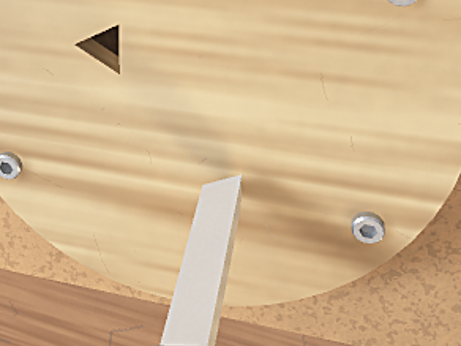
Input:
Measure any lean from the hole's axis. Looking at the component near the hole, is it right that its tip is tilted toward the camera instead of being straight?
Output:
Yes

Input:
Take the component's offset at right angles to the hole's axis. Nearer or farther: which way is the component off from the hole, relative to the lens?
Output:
Farther

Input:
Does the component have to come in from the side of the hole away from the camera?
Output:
Yes

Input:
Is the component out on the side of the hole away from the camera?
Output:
Yes

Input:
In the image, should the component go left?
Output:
Yes

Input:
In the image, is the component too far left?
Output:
No
